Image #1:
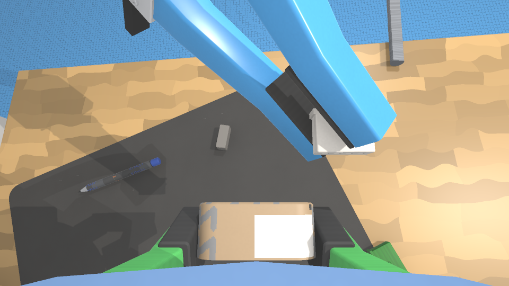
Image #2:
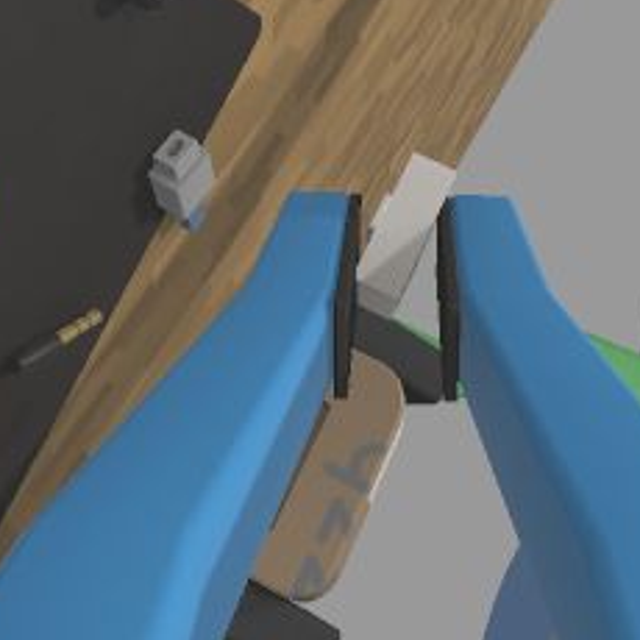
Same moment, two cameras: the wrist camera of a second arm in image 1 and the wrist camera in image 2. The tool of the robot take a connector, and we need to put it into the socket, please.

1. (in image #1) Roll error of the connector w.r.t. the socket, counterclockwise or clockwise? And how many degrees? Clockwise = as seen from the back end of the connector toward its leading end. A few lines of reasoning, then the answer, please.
Across its leading end, its midline runs from [315, 153] to [371, 153]
Matched to the socket, that would run from [314, 153] to [371, 153]
So it's rolled about 1° counterclockwise
So: Counterclockwise, 1°

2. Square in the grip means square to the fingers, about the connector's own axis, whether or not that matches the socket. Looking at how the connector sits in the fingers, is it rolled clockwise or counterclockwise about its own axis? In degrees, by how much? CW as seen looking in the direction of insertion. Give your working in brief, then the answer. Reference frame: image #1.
Across its leading end, its midline runs from [315, 153] to [371, 153]
Square in the fingers, that would run from [320, 151] to [363, 155]
So it's rolled about 24° clockwise
So: Clockwise, 24°

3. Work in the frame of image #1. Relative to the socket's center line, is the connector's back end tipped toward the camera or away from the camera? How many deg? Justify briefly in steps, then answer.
Leading end at [343, 153]
10 mm back along its center line: [341, 125]
If it were straight, that would be at [340, 126]
The difference has a component of 0.7 px toward the camera
At about 1.02 px/mm, that's 0.7 / 1.02 = 0.7 mm
Its back end leans asin(0.7 / 10) = 4° that way, so its leading end points away from the camera
So: Toward, 4°
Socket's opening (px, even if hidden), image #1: [251, 203]
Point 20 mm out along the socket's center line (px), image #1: [252, 148]
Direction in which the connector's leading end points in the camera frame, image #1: [0.01, 0.99, -0.17]
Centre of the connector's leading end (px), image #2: [398, 255]
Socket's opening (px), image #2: [282, 456]
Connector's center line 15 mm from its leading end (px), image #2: [405, 223]
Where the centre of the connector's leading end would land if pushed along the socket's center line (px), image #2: [398, 288]
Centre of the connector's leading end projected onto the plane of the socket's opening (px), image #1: [347, 203]
